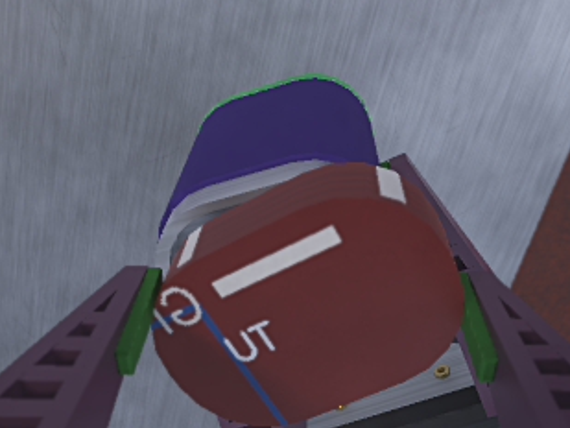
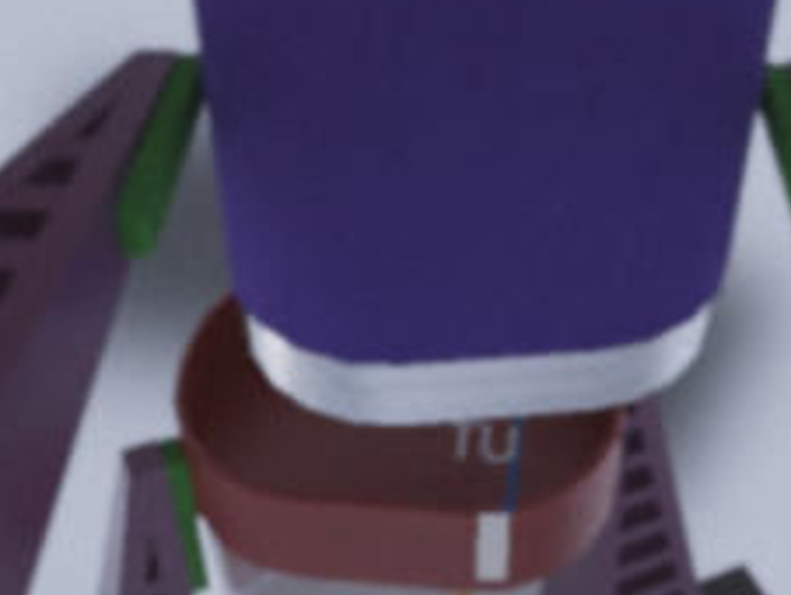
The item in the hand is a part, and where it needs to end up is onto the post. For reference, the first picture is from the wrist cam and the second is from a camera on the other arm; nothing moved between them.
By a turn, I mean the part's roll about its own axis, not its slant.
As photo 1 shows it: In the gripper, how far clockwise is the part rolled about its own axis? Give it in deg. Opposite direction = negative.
-29

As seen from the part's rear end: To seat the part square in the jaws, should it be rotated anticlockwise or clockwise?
clockwise

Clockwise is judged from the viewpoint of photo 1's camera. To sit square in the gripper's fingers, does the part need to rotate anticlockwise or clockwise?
clockwise

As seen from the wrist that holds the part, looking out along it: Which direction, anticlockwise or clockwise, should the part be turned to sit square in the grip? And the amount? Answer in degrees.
29° clockwise
